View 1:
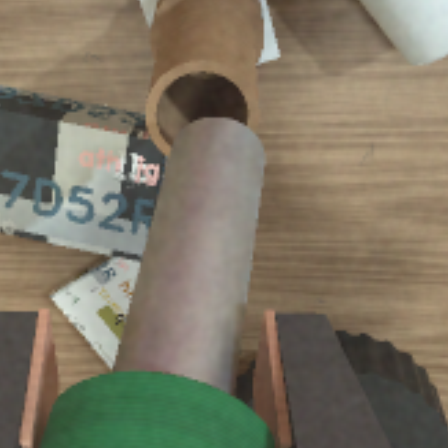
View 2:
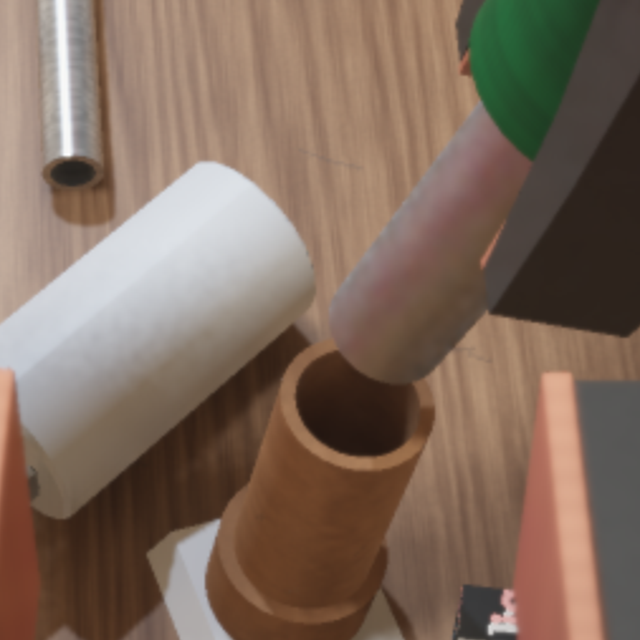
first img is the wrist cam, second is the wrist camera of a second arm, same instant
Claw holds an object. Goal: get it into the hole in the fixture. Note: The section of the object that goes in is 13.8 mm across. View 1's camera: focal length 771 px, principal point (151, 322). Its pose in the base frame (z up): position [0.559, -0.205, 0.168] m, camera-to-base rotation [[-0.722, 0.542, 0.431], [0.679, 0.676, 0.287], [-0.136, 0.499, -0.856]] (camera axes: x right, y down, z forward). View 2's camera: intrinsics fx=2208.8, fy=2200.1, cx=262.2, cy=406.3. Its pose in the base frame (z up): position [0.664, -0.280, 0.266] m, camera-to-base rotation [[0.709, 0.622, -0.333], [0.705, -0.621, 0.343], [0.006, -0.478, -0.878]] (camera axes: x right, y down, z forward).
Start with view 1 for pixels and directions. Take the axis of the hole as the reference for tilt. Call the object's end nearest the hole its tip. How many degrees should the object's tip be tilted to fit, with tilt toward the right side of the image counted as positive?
-6°

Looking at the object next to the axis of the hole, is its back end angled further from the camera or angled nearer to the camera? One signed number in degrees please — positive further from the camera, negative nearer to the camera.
9

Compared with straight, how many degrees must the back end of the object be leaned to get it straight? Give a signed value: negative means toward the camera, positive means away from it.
-9°

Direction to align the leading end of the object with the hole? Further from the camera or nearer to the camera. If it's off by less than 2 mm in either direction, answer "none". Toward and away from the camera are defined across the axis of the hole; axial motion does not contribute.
none

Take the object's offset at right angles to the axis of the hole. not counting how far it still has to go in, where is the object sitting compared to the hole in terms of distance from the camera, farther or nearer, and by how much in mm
farther, 1.1 mm

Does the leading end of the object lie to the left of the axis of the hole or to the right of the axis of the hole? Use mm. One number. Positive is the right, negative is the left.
2.7

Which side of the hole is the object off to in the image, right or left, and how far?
Right, 2.7 mm
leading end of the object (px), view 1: (217, 157)
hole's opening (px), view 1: (201, 116)
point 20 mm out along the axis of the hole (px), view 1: (197, 178)
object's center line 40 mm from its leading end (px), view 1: (175, 370)
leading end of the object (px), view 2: (387, 327)
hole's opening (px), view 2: (358, 402)
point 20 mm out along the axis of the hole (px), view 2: (396, 303)
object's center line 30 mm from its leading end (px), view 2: (500, 189)
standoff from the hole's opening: 11.4 mm
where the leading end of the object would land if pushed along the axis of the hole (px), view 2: (366, 383)
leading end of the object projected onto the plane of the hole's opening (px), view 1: (218, 123)
